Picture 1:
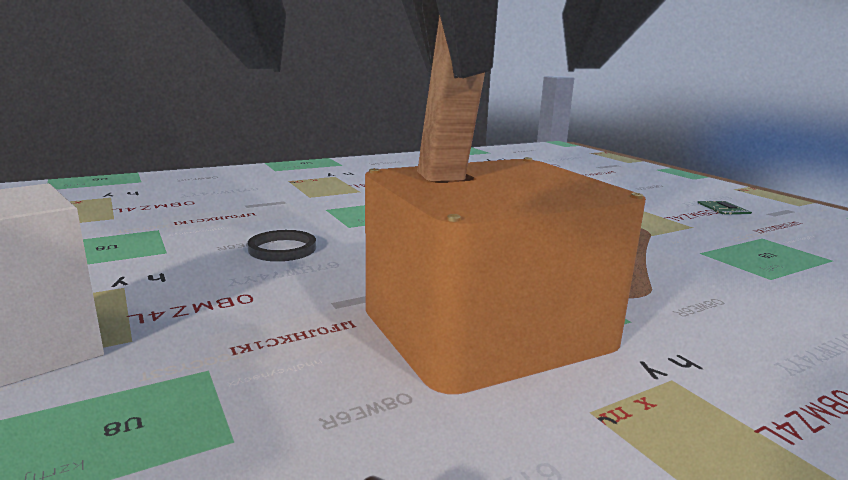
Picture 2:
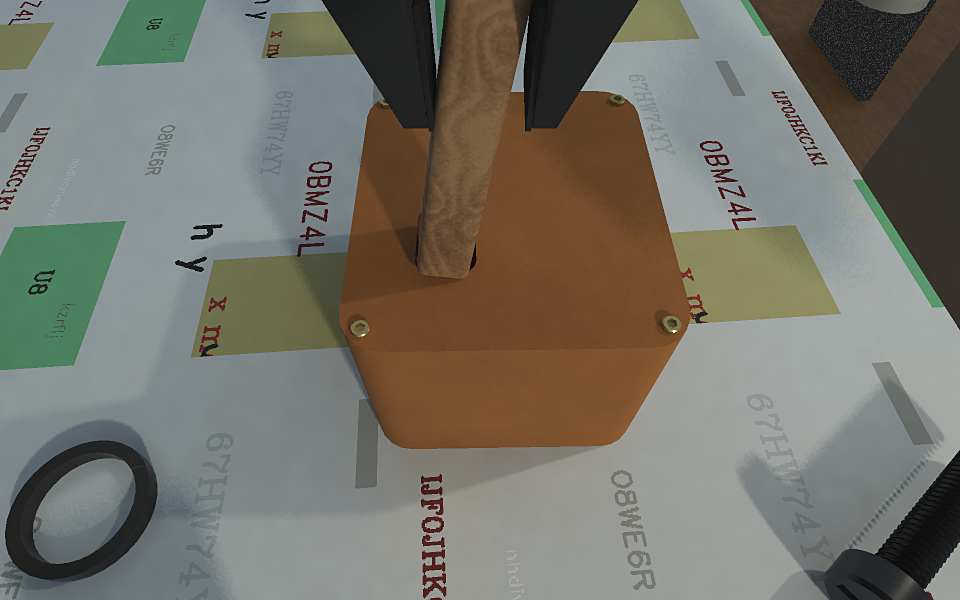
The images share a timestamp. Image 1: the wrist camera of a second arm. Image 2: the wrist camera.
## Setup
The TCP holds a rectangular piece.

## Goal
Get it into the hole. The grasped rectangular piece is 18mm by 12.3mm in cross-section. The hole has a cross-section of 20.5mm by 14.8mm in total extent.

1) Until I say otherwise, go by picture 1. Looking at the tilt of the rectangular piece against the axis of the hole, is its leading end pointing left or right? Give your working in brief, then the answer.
Leading end at (441, 174)
30 mm back along its center line: (453, 102)
If it were straight, that would be at (444, 99)
The difference has a component of 8.8 px right
At about 2.58 px/mm, that's 8.8 / 2.58 = 3.4 mm
Its rear end leans asin(3.4 / 30) = 7° that way, so its leading end points left
So: left

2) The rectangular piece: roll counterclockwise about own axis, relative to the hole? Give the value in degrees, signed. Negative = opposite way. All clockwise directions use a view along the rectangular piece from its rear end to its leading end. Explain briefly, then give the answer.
Across its leading end, its midline runs from (421, 175) to (460, 174)
Matched to the hole, that would run from (421, 175) to (460, 173)
So it's rolled about 1° clockwise
So: -1

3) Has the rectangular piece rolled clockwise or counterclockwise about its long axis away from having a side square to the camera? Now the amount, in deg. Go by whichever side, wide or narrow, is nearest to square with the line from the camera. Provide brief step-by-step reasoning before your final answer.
Across its leading end, its midline runs from (421, 175) to (460, 174)
Square to the camera, that would run from (419, 171) to (462, 178)
So it's rolled about 29° counterclockwise
So: 29 degrees counterclockwise

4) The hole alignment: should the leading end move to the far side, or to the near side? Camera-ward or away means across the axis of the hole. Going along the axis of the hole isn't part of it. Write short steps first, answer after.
Picture 1: leading end at (441, 174), hole at (449, 177)
Picture 2: leading end at (443, 247), hole at (446, 239)
Let g be the gap along the axis, d the offset away from picture 1's camera, and s the offset to the right in picture 1
s ≈ -3.5 mm
In picture 1 it looks 1.1 mm out along the axis: 0.97 g + 0.23 d = 1.1
In picture 2 it looks -0.7 mm across the axis (right is positive): -0.84 d + 0.55 s = -0.7
Solving: g = 1.5 mm, d = -1.5 mm
So: far side

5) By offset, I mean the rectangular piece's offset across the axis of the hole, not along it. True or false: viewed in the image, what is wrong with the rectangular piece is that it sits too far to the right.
False

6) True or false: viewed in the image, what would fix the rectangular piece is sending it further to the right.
True

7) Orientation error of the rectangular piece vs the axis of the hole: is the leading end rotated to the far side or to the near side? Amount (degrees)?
7 degrees to the far side

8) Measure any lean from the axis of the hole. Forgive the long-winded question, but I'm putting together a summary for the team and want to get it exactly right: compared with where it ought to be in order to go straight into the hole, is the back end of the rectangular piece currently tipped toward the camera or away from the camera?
Toward

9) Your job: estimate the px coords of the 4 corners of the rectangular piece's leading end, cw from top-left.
(415, 169), (453, 168), (467, 179), (427, 181)

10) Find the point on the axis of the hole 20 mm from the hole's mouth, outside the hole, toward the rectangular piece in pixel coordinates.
(451, 128)

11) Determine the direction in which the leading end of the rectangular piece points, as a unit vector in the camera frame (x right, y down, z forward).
[-0.14, 0.88, 0.45]

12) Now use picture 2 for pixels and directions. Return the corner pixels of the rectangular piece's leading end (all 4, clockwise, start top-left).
(420, 218), (469, 223), (468, 279), (416, 274)

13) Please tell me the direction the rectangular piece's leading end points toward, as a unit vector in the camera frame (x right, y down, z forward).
[-0.16, 0.58, 0.80]

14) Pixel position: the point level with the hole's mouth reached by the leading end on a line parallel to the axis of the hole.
(444, 251)

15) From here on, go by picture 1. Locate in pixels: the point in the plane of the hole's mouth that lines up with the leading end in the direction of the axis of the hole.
(441, 178)

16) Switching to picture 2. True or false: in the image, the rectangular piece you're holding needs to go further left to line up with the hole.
False

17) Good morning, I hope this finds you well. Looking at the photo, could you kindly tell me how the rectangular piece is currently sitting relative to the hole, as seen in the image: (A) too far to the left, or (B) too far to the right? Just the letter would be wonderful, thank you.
A

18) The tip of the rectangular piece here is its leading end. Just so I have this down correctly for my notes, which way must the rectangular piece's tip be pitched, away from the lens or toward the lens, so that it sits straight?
Away

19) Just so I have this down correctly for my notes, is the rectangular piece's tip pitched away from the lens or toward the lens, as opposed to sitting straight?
Toward
